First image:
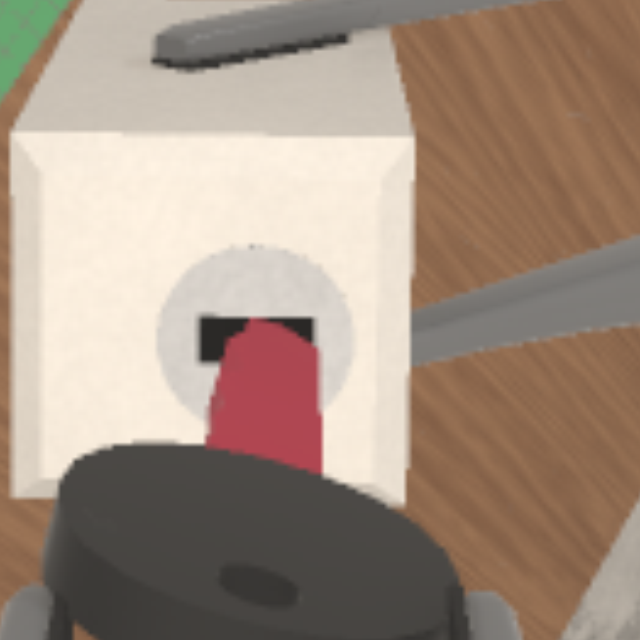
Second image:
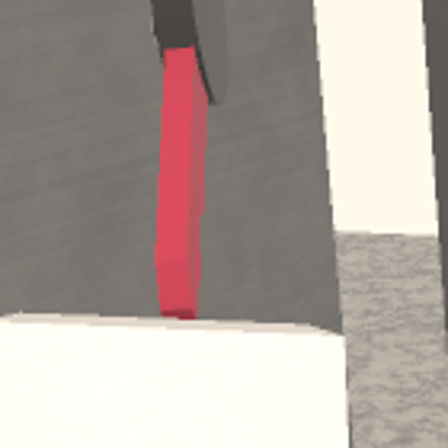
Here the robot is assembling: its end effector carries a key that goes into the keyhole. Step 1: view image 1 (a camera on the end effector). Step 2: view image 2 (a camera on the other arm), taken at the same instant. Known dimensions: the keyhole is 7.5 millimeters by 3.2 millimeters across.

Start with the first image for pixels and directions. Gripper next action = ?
Twist the key 14 degrees counterclockwise, as seen from its tail end. Move the key 1.8 mm away from the camera. Then guide it straight in.
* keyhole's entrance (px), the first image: [255, 341]
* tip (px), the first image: [260, 339]
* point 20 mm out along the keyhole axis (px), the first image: [249, 455]
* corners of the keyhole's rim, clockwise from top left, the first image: [197, 315], [314, 317], [313, 366], [196, 364]
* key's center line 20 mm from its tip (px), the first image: [255, 458]
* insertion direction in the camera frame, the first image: [0.01, -0.14, 0.99]
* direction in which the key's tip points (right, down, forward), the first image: [0.01, -0.14, 0.99]
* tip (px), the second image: [178, 316]
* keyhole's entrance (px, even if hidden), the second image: [153, 374]
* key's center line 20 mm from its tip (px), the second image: [185, 116]
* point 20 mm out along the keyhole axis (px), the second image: [162, 165]
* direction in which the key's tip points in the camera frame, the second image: [-0.03, 0.82, -0.57]
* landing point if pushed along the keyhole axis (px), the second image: [176, 372]
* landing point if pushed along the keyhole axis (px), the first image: [261, 314]
